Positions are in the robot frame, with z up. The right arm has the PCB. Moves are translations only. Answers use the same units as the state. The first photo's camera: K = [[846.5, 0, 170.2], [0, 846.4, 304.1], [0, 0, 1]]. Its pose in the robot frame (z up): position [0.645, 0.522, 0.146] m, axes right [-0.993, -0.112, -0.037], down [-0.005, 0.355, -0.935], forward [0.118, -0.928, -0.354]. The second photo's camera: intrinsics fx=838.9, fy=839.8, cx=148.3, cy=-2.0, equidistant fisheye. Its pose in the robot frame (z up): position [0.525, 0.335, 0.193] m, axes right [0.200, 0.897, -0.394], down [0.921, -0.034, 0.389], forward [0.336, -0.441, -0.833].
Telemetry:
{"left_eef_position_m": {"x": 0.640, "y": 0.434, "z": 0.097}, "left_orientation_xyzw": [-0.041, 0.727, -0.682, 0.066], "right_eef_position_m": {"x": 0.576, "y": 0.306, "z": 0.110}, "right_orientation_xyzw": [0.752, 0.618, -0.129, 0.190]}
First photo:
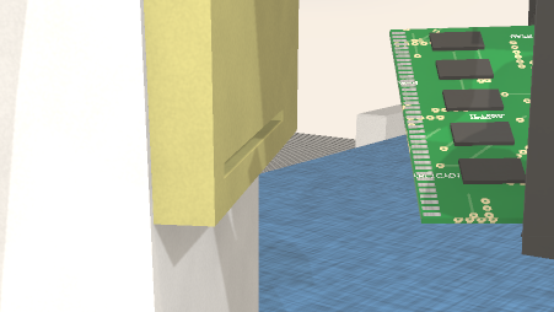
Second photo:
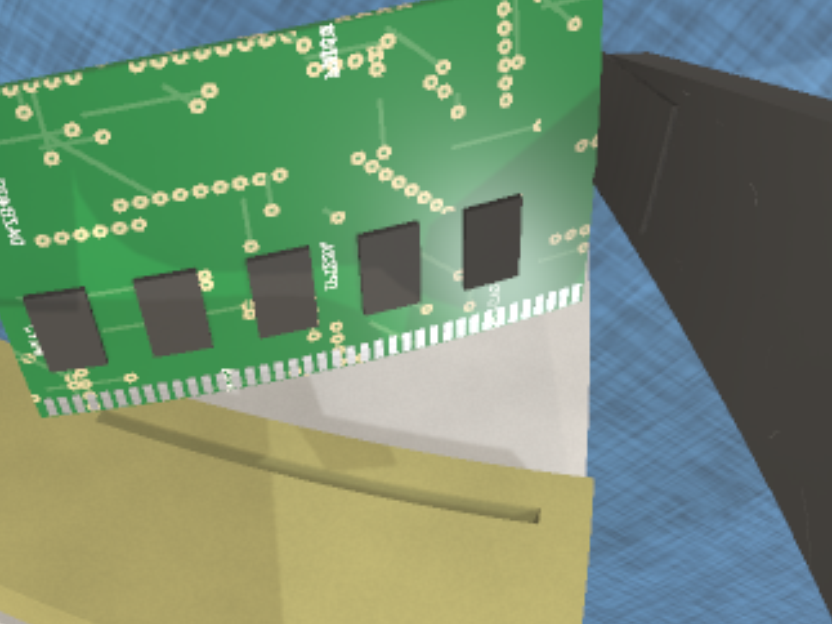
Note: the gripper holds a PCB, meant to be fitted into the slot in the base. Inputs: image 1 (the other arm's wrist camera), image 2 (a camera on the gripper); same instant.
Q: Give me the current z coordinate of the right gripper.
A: 0.110
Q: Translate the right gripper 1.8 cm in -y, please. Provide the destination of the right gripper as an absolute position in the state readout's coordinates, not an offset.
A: {"x": 0.576, "y": 0.288, "z": 0.110}
